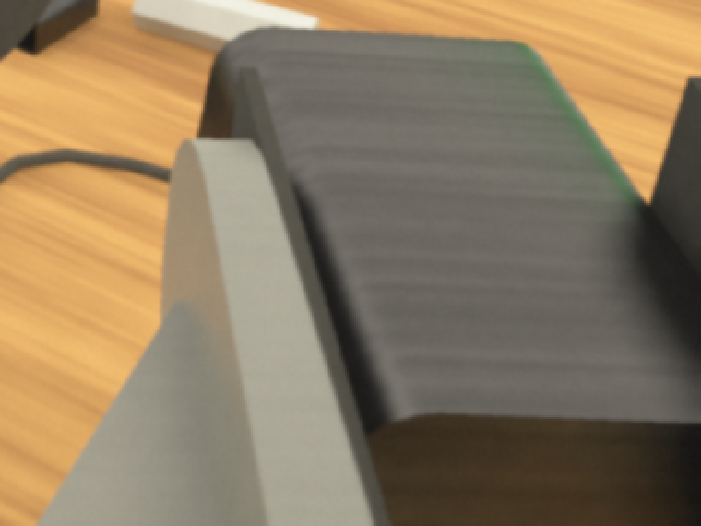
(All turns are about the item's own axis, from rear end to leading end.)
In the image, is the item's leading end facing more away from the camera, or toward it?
Away

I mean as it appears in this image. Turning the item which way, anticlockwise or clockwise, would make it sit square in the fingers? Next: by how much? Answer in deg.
Anticlockwise, 5 deg

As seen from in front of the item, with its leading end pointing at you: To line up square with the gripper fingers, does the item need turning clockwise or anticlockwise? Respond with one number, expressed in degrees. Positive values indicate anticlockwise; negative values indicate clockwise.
-5
